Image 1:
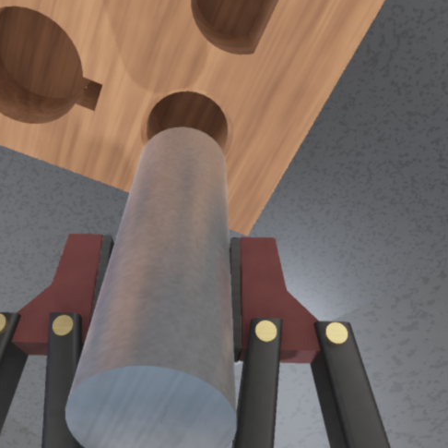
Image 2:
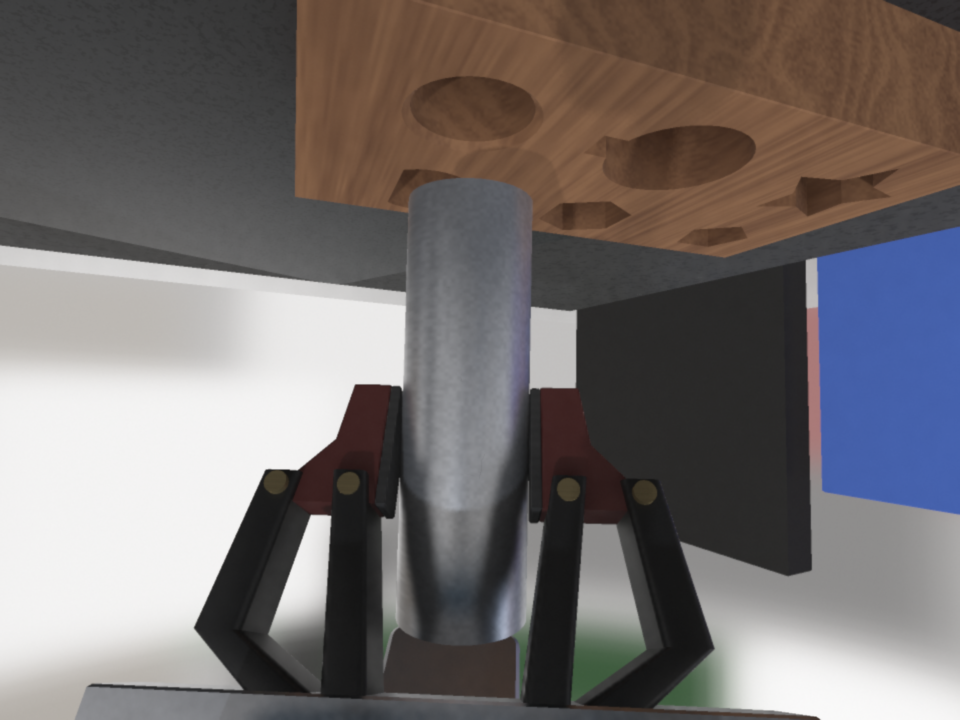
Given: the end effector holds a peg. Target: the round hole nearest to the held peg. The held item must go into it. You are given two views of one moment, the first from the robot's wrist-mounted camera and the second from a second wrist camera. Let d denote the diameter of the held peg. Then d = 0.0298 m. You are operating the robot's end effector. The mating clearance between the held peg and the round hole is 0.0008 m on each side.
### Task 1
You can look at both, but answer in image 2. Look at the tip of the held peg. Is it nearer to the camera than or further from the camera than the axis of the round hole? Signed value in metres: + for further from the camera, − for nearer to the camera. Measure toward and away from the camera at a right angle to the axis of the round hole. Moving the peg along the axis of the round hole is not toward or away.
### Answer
-0.0030

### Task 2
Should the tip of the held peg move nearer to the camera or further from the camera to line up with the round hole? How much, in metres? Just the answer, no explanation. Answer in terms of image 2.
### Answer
0.0030 m further
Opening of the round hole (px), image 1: [186, 133]
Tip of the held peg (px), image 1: [182, 167]
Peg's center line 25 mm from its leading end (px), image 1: [177, 206]
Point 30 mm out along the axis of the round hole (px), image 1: [182, 169]
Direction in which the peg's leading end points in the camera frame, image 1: [0.04, -0.53, 0.84]
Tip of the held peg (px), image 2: [470, 203]
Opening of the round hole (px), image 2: [472, 119]
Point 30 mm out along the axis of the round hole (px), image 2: [470, 236]
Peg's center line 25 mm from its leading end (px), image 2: [468, 305]
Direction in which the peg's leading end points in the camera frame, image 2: [0.02, -1.00, 0.07]
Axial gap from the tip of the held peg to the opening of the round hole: 0.0228 m
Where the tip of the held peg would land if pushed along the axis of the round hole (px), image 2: [473, 112]
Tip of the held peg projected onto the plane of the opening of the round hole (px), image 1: [186, 140]
